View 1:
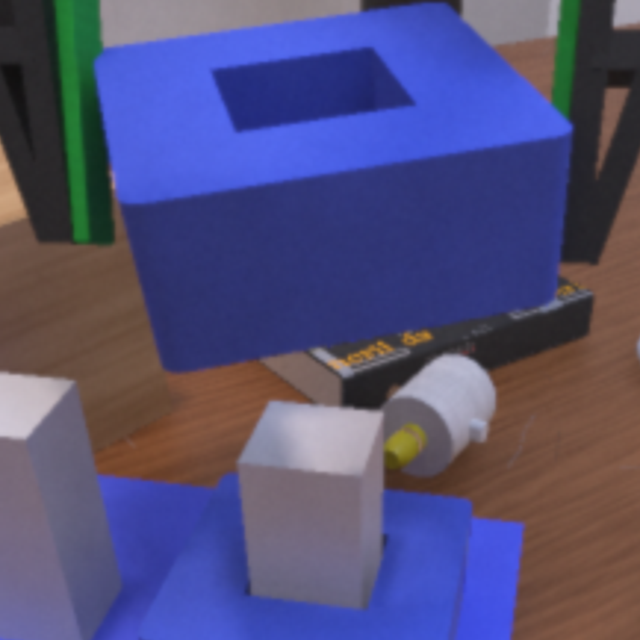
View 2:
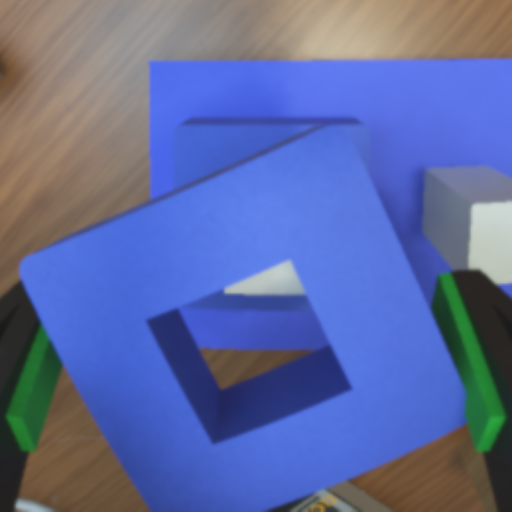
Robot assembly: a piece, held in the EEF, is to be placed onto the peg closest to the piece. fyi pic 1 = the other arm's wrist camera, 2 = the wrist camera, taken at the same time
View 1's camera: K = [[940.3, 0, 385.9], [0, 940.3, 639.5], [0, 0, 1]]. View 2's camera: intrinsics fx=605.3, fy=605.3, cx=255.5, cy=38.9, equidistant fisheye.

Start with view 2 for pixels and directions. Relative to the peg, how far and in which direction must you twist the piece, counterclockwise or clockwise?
Twist it 24.7° clockwise.

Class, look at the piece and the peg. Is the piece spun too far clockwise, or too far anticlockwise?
anticlockwise

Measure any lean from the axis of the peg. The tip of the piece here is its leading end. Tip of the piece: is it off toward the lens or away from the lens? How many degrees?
Away from the lens, 6.8°

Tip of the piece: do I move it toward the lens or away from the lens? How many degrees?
Toward the lens, 6.8°

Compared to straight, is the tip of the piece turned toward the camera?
No

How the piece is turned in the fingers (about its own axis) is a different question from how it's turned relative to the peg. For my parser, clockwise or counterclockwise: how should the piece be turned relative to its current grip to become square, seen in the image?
clockwise

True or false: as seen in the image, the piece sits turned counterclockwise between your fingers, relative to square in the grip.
True

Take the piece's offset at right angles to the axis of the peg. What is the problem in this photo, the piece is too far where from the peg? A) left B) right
A

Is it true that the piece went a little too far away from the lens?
Yes

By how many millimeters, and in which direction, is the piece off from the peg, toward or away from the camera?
1.7 mm away from the camera

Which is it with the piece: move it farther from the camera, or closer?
Move it closer to the camera, 1.7 mm.

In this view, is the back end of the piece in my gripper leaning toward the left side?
No
